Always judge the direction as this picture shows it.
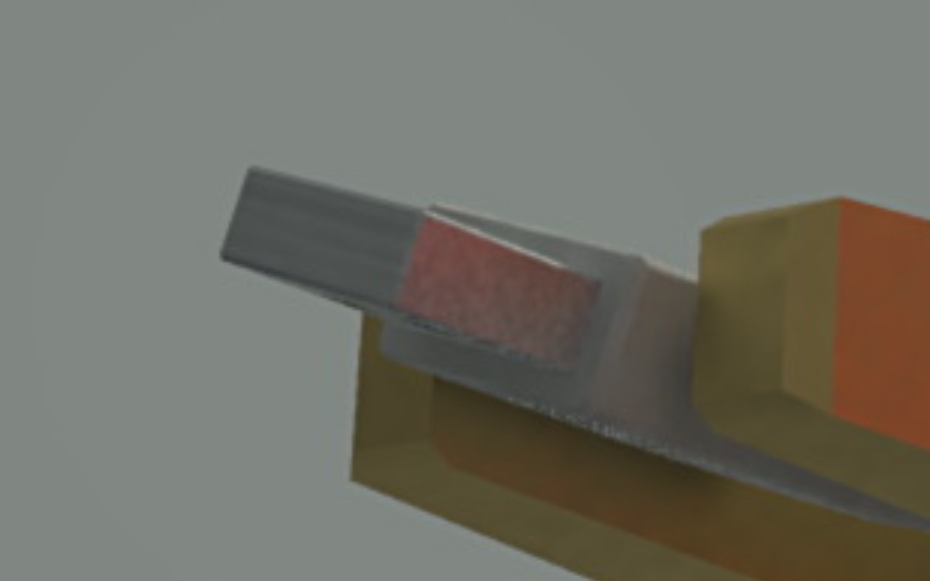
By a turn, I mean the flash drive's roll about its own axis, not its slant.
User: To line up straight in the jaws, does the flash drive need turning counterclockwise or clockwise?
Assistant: counterclockwise
